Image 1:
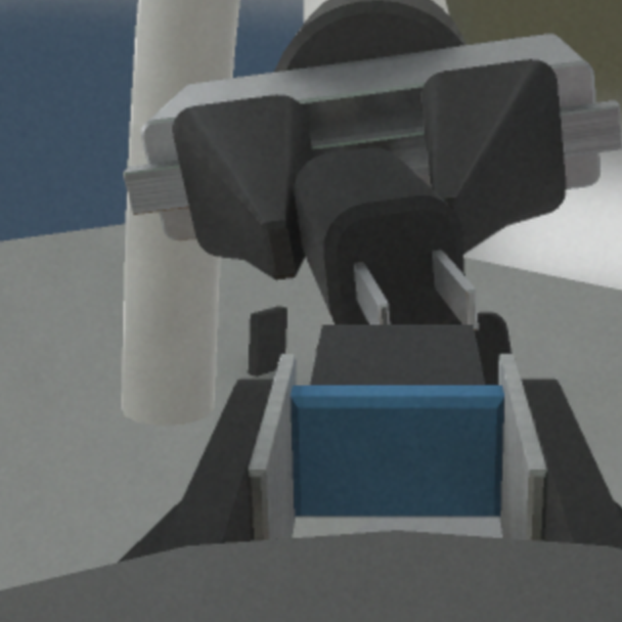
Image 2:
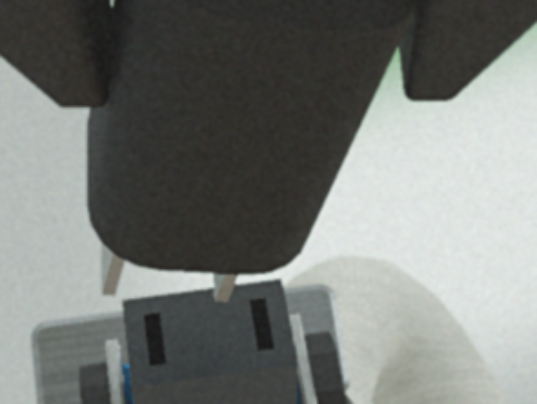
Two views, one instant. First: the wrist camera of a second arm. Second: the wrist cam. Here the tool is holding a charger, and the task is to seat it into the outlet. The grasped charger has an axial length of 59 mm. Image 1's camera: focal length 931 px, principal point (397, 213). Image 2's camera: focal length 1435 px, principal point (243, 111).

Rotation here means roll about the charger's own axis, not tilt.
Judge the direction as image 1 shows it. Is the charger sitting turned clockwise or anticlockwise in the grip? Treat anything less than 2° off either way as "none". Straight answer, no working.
clockwise

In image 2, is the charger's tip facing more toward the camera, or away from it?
away

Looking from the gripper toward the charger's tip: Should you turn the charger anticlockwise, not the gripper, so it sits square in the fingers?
no

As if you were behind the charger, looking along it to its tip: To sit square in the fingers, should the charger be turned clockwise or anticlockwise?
clockwise
